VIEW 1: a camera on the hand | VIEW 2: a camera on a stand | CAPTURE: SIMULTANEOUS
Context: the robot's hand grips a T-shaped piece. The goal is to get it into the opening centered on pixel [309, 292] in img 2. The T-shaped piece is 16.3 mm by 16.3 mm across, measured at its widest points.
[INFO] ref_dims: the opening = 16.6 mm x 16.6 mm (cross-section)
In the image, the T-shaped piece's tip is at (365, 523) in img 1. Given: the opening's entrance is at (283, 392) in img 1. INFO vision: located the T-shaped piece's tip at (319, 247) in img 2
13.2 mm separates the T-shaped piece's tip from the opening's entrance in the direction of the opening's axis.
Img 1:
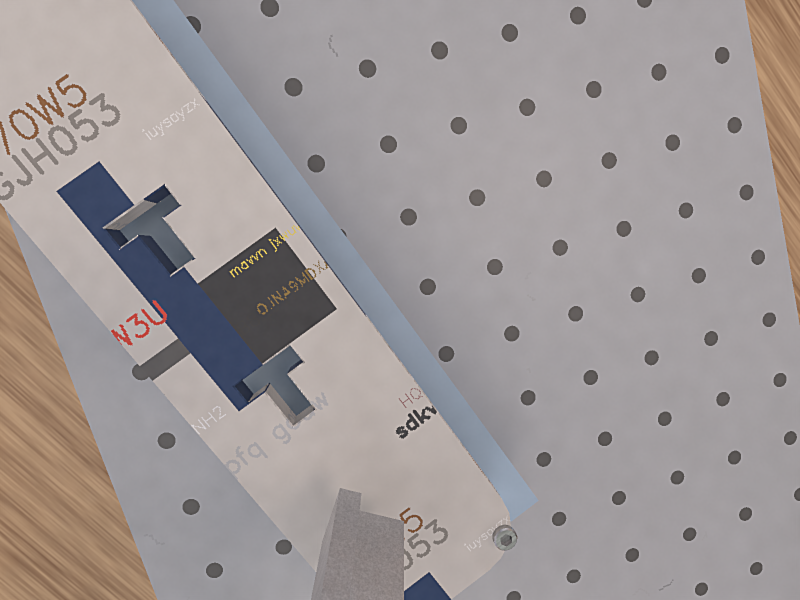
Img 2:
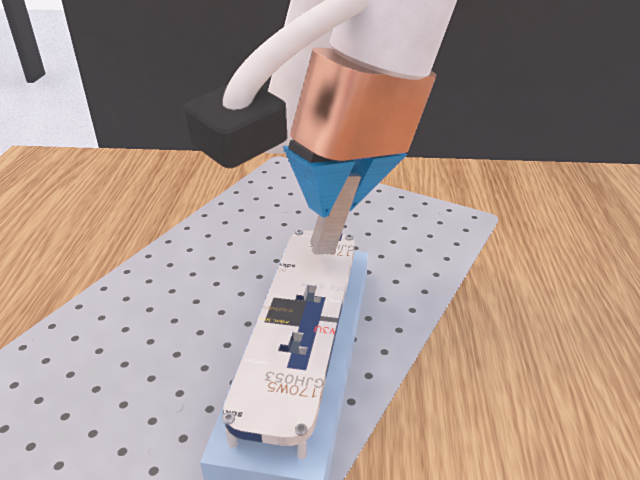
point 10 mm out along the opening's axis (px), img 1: (277, 405)
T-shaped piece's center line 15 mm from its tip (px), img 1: (359, 584)
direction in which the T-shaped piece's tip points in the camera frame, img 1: [0.01, -0.37, 0.93]
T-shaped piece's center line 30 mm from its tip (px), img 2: (331, 210)
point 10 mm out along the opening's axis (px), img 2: (309, 281)
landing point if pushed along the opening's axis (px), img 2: (319, 262)
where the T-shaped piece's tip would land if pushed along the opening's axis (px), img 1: (363, 493)
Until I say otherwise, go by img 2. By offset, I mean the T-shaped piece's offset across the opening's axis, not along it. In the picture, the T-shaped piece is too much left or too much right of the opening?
Too much right
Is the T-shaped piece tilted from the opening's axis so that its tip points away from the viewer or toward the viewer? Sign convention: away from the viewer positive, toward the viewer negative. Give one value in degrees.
-5.6
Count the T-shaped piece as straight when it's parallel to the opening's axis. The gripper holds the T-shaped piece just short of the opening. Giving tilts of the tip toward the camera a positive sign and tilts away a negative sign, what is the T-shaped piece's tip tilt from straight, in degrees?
+5.6°
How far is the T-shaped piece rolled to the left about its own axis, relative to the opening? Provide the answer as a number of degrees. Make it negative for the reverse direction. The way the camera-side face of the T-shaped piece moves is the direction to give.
-37.9
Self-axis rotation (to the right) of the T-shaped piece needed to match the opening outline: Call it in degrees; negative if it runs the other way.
-37.9
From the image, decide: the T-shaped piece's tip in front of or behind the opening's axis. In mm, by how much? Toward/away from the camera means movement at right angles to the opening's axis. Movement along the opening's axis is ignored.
behind, 33 mm
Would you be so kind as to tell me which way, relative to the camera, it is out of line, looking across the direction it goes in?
Away from the camera
